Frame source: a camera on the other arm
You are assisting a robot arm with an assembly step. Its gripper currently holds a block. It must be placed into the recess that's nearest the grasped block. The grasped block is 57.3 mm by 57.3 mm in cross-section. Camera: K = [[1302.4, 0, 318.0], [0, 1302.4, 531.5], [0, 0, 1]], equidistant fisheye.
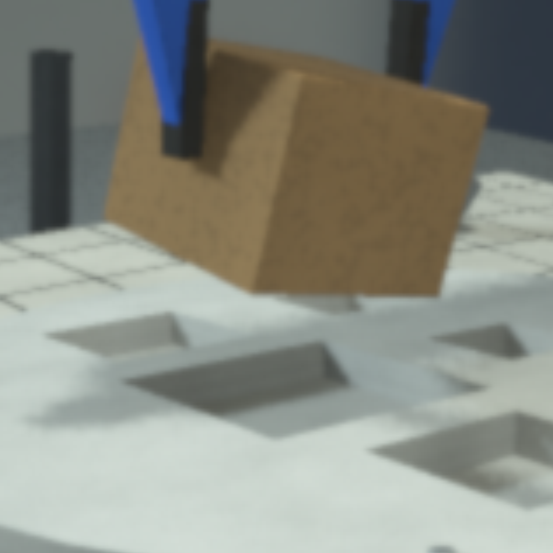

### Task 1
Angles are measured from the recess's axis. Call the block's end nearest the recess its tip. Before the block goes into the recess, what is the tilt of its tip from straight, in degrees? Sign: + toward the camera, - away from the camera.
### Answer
-3°

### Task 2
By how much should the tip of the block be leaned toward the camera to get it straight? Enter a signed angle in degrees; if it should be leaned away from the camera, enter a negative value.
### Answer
3°

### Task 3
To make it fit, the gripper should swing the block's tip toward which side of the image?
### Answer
Right

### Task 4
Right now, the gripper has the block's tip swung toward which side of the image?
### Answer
Left

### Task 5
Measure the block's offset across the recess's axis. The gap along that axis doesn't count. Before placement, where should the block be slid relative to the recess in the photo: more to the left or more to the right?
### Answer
It should be slid more to the right.

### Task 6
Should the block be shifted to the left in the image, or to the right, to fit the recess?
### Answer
It should be shifted to the right.

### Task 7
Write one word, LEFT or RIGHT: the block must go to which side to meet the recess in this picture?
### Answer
RIGHT
